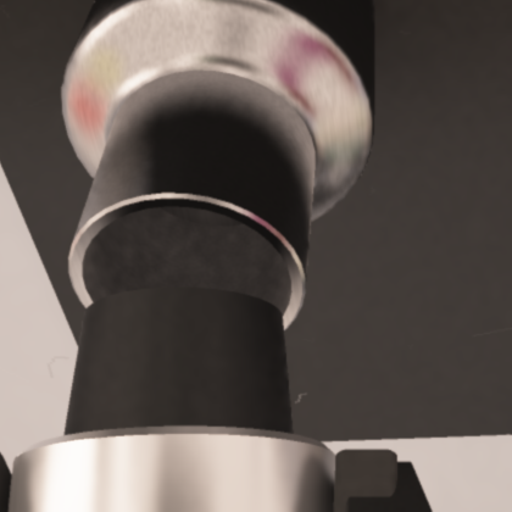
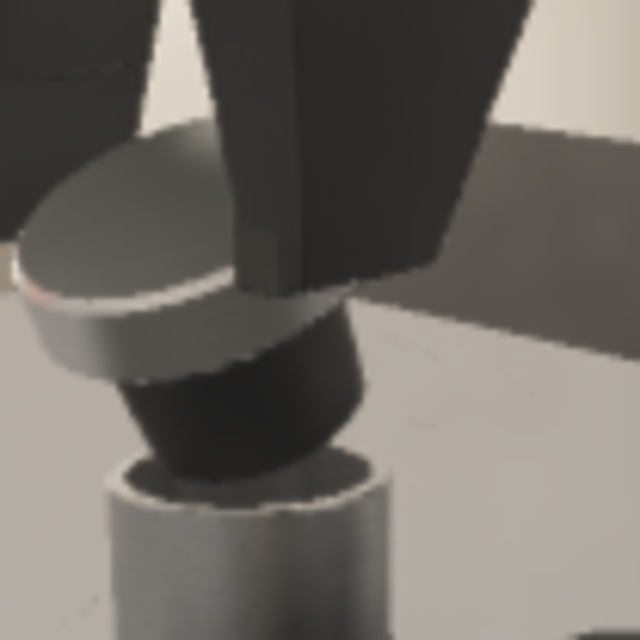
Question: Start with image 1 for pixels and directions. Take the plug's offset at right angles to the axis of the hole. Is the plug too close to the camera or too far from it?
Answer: Too close
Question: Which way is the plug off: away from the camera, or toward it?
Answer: toward
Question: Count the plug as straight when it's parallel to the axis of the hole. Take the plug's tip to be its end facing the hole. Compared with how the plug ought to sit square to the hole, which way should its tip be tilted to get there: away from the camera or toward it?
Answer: Away from the camera
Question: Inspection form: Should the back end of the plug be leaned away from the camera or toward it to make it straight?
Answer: The back end should be leaned 23° toward the camera.
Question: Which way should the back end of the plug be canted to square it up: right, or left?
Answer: It should be canted left.
